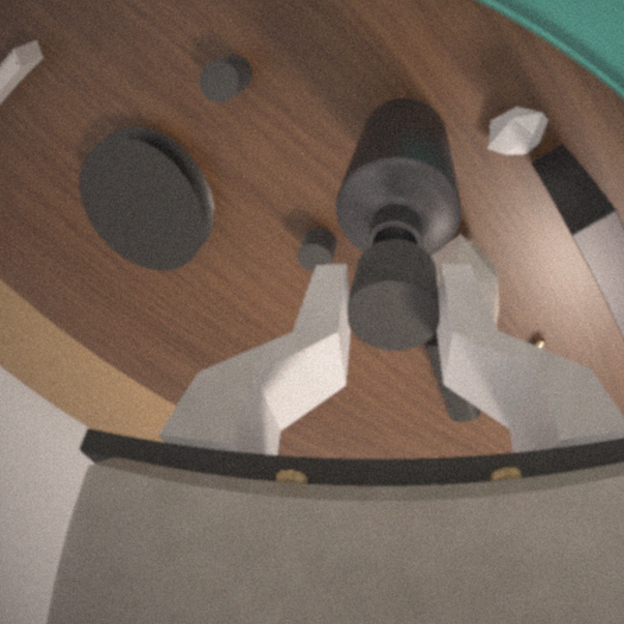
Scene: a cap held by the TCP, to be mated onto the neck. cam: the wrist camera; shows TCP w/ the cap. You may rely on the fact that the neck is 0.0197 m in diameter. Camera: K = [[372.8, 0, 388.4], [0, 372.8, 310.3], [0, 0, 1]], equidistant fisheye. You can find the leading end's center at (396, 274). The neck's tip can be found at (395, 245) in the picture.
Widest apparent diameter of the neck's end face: 56 px
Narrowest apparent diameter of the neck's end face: 45 px
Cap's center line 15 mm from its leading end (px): (393, 305)
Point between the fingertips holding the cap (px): (393, 293)
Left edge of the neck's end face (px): (367, 243)
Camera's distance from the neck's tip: 13.1 cm
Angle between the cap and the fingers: 4°
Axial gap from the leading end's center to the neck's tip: 17.8 mm
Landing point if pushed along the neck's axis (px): (398, 240)

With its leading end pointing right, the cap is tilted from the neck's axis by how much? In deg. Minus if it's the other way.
0

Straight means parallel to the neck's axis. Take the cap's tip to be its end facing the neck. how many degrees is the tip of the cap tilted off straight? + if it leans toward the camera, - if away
-5°

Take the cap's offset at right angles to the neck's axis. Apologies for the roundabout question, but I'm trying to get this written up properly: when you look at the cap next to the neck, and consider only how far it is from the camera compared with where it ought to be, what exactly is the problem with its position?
It's too close to the camera

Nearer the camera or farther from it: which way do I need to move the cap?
Farther from it.
